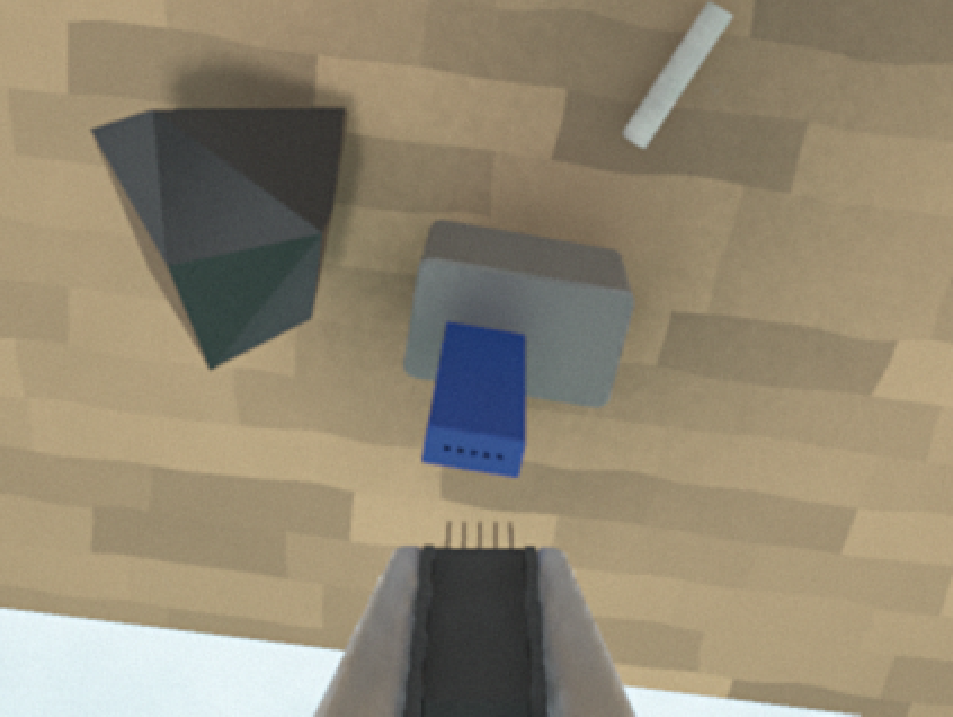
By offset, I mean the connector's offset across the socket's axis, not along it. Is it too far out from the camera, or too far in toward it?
Too far in toward the camera, 1 mm.
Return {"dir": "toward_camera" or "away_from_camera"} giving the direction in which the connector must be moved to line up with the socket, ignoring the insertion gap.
{"dir": "away_from_camera"}
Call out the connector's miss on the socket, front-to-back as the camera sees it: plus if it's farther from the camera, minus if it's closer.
-1 mm
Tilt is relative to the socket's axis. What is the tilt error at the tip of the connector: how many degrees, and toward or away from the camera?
2° away from the camera
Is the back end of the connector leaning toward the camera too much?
Yes
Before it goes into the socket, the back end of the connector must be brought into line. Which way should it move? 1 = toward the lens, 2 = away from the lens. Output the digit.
2
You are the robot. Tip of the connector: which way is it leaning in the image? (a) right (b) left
b
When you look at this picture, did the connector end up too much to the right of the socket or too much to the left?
right
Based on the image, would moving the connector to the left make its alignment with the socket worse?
No
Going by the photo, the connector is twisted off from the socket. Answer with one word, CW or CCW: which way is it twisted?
CCW
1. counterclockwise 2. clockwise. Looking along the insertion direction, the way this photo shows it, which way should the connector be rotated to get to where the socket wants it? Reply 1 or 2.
2
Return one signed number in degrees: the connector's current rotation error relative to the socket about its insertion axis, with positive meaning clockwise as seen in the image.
-9
